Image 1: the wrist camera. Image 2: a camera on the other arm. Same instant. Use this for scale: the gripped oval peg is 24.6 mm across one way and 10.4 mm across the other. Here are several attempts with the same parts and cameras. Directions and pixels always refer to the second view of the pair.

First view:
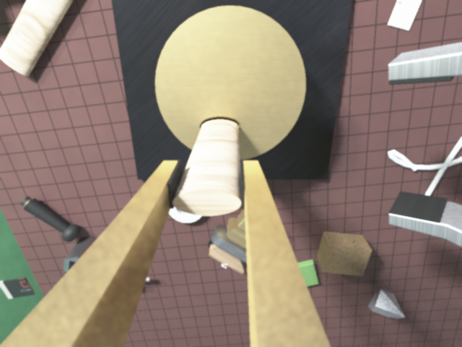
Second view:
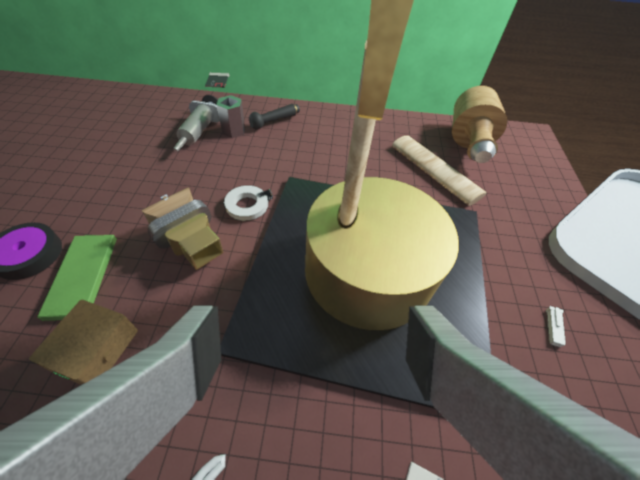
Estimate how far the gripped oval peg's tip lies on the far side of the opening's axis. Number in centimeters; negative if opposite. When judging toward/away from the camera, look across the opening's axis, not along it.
0.0
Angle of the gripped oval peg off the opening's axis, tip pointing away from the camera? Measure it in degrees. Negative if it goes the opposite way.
0
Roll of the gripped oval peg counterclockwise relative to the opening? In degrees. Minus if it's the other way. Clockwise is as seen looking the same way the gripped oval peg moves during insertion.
0
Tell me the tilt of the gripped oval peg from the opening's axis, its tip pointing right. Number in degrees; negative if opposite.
0
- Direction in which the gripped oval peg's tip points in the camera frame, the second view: [-0.04, 0.61, 0.79]

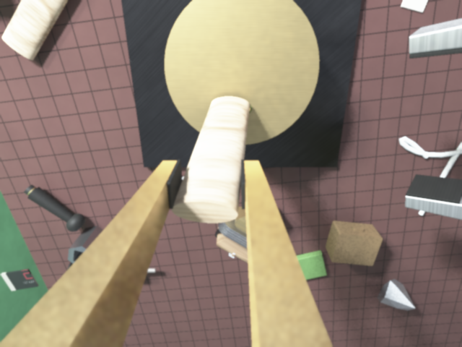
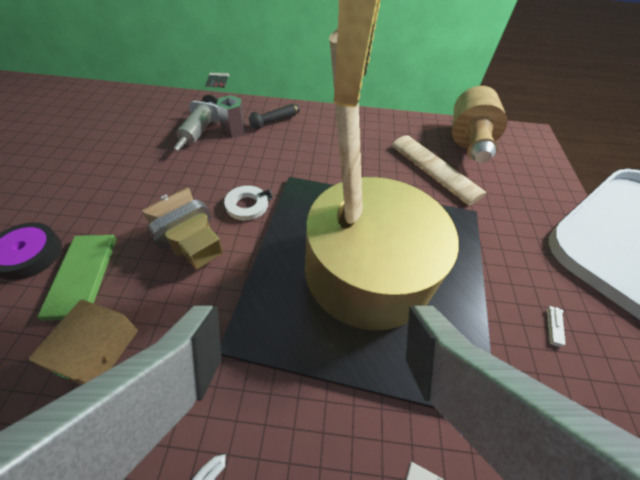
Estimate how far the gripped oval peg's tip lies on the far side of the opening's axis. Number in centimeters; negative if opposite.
0.0
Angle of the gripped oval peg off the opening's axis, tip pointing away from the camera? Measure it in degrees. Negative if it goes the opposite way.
-5
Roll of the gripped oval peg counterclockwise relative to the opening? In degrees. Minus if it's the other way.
-1
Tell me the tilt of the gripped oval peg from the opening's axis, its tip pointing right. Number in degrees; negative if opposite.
11
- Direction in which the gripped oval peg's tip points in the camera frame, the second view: [0.13, 0.69, 0.71]

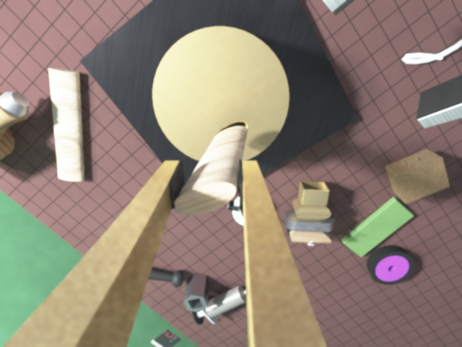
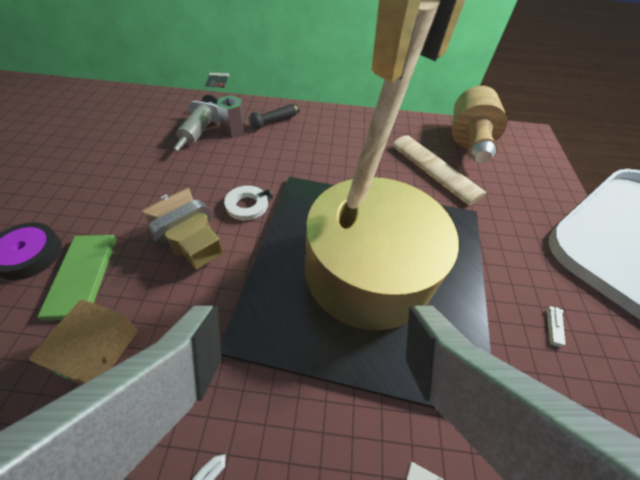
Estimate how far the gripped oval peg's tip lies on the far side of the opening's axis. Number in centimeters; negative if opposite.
-0.3
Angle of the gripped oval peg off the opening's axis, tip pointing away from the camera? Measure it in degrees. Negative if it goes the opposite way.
-1
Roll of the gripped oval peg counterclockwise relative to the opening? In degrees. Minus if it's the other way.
-11
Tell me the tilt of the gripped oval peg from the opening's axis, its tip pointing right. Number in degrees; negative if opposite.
-6
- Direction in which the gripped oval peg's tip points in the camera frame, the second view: [-0.15, 0.60, 0.79]

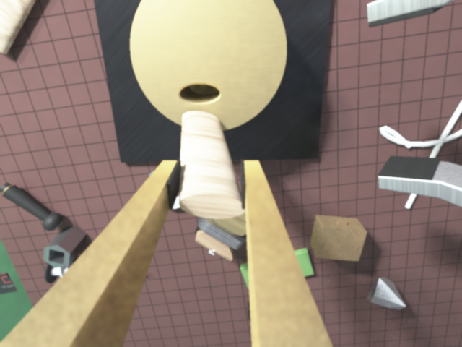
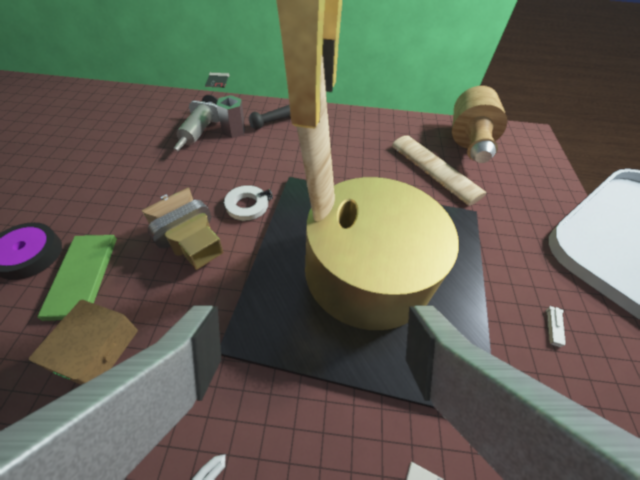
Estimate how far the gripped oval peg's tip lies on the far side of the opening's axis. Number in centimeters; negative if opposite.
0.1
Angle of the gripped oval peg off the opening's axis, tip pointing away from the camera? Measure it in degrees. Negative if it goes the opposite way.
8
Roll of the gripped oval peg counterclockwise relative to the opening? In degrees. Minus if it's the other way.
-13
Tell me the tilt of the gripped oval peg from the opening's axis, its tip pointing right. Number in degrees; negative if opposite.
8
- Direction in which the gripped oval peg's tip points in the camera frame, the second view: [0.11, 0.51, 0.85]
